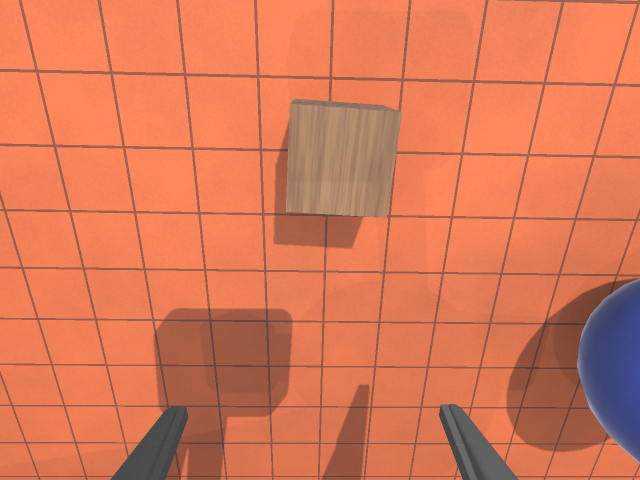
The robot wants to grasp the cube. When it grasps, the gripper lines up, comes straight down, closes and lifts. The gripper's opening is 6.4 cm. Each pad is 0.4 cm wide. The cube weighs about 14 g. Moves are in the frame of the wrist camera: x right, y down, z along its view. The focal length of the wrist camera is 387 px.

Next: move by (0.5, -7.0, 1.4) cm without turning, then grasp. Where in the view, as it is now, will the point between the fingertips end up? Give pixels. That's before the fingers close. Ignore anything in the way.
(333, 147)

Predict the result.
It's held firmly, and lifts cleanly.

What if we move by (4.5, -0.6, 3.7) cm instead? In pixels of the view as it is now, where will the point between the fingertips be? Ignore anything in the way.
(444, 346)

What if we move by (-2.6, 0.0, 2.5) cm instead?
(234, 375)

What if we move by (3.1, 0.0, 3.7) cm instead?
(404, 362)

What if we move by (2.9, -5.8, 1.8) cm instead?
(412, 190)
